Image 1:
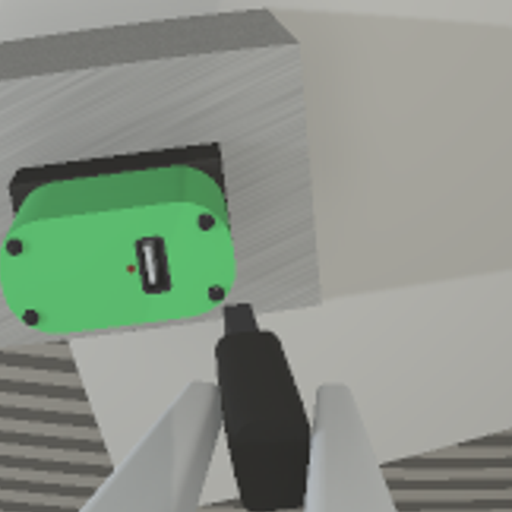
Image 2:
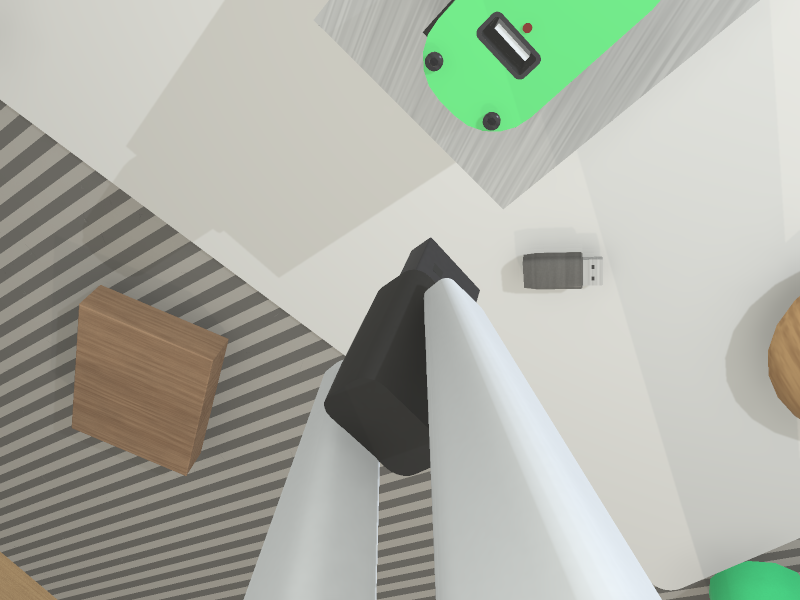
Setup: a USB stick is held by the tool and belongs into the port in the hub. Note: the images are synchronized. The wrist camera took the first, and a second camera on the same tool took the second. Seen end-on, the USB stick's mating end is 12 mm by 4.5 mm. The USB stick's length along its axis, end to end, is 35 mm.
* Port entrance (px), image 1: (153, 265)
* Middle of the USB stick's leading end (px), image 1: (238, 336)
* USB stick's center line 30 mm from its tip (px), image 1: (268, 444)
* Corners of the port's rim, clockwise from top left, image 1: (138, 242), (159, 239), (168, 288), (147, 291)
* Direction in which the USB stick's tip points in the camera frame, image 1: [-0.26, -0.32, 0.91]
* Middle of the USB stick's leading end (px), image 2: (446, 270)
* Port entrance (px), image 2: (508, 46)
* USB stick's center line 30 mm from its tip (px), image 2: (396, 399)
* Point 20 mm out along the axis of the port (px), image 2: (499, 71)
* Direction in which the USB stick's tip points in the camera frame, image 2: [0.25, -0.56, 0.79]
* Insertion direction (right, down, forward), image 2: [0.22, -0.54, 0.81]
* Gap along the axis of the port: 61 mm
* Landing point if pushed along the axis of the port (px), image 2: (489, 137)
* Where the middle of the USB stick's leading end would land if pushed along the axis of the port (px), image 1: (218, 208)
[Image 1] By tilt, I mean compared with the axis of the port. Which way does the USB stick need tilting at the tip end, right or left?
Right
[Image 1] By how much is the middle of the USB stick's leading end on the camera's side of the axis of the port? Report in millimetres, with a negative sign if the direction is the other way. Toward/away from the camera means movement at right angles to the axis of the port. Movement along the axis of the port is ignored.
+13
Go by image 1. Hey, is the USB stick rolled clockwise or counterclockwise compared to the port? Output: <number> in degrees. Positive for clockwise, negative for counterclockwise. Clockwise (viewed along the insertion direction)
+4
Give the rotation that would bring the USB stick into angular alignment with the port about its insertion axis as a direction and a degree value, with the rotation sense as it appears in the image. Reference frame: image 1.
anticlockwise 4 deg
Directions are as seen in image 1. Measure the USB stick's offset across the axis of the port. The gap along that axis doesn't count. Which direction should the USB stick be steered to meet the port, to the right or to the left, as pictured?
It should be steered to the left.
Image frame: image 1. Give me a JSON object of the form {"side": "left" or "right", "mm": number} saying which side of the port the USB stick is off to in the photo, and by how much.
{"side": "right", "mm": 16}
